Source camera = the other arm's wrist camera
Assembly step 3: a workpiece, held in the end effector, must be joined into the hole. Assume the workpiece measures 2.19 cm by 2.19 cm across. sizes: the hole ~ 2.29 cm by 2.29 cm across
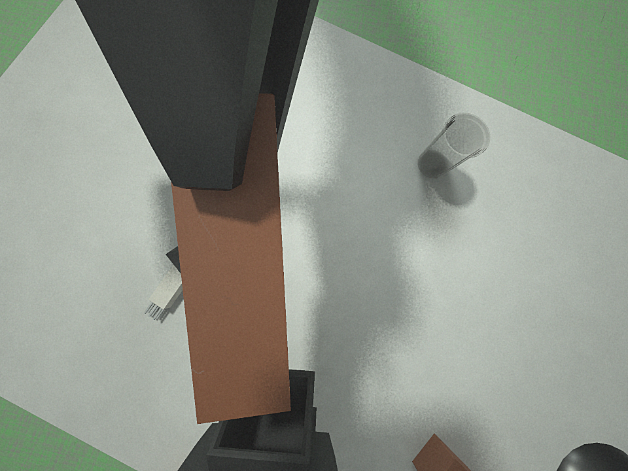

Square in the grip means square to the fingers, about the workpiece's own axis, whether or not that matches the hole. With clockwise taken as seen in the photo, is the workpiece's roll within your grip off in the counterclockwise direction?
Yes
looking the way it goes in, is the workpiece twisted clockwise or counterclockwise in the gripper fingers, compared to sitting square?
counterclockwise
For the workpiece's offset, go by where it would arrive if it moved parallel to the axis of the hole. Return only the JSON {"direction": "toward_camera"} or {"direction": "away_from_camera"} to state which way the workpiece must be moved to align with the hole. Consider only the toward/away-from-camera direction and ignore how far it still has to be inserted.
{"direction": "away_from_camera"}
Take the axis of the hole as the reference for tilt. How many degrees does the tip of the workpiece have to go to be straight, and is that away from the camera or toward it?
15.0°, away from the camera
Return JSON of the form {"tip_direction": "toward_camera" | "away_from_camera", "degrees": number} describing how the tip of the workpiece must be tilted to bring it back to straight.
{"tip_direction": "away_from_camera", "degrees": 15.0}
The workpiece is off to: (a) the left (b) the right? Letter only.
a
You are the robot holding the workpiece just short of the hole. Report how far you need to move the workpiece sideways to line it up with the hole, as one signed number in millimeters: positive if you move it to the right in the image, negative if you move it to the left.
+5.0 mm
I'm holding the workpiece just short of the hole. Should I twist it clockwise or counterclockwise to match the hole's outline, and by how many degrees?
Clockwise, 10.7 degrees.
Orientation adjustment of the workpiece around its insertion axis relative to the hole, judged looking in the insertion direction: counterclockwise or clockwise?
clockwise
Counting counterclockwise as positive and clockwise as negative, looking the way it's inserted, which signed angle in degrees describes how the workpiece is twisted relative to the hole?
10.7°
